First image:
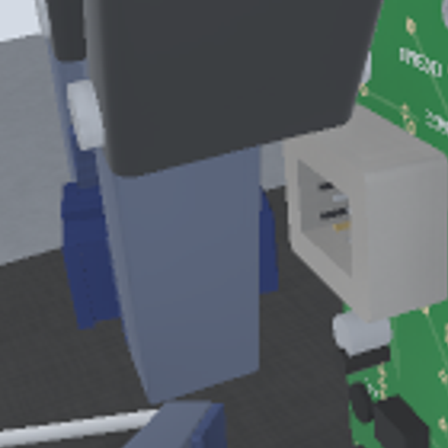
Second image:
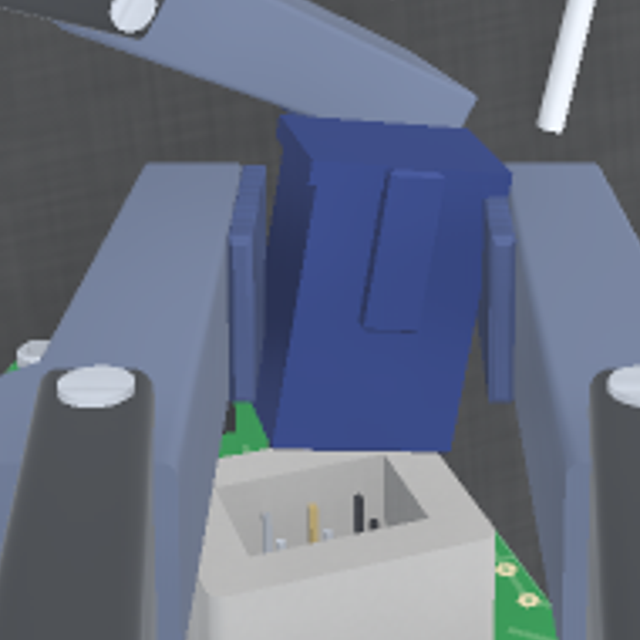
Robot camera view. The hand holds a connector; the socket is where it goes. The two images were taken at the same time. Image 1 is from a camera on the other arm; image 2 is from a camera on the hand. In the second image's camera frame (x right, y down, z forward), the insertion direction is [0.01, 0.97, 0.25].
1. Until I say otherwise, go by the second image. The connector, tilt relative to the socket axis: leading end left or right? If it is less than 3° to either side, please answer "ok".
left
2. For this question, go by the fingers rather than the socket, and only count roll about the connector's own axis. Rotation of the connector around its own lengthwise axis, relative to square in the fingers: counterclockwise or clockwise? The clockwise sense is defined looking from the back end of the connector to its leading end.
counterclockwise
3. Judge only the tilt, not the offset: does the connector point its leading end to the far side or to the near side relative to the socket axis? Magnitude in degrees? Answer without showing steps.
near side, 3°
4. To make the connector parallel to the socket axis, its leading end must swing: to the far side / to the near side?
far side
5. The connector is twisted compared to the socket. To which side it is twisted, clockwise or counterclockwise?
Clockwise
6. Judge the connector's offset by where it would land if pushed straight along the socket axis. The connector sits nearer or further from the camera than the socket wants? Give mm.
Further, 1 mm.
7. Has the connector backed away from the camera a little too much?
Yes
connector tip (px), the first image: x=264, y=222
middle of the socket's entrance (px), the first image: x=323, y=216
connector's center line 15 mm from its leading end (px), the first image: x=148, y=241
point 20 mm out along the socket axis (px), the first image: x=174, y=253
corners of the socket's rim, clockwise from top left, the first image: x=296, y=156, x=349, y=197, x=352, y=279, x=301, y=232
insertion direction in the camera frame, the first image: [0.86, -0.25, 0.43]
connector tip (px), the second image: x=344, y=421
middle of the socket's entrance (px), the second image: x=319, y=502
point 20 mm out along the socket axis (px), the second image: x=315, y=289
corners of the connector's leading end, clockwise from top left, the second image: x=243, y=389, x=411, y=394, x=449, y=454, x=271, y=451
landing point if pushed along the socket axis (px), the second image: x=345, y=496
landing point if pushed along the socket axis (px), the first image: x=315, y=210
